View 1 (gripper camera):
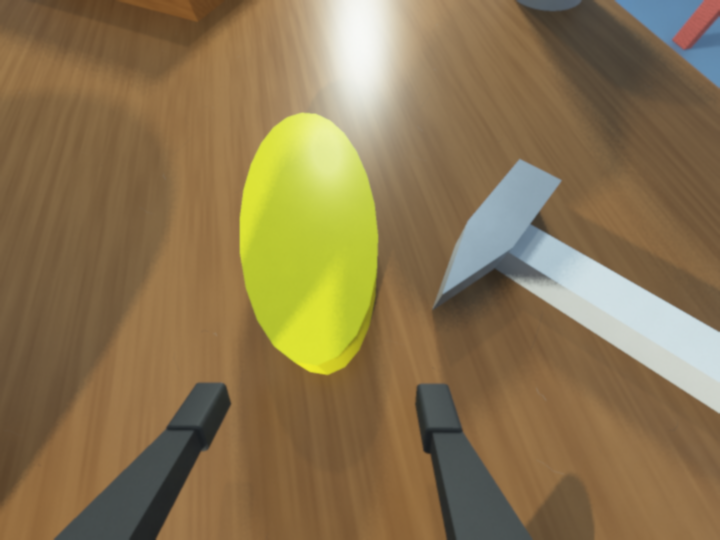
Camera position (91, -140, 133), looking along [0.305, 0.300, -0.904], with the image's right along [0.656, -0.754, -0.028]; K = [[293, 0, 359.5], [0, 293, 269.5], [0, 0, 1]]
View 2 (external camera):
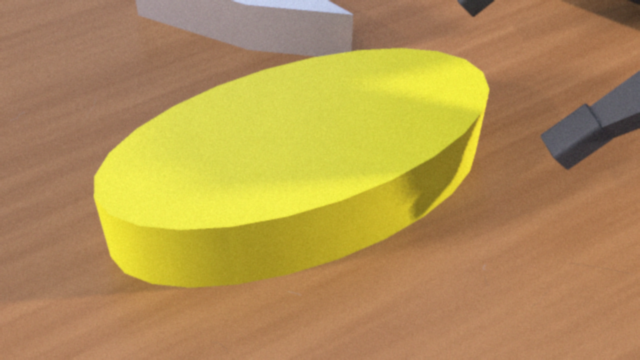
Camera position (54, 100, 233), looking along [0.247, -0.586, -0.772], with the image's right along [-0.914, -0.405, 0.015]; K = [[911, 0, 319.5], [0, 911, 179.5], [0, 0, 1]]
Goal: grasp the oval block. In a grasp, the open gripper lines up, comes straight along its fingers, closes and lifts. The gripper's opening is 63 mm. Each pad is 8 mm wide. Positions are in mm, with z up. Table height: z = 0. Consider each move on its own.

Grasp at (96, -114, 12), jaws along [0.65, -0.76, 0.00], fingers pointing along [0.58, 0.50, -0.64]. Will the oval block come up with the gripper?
No

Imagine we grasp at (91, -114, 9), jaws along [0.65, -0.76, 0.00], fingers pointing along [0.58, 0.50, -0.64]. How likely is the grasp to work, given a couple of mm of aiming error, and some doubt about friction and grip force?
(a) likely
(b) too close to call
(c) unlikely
c
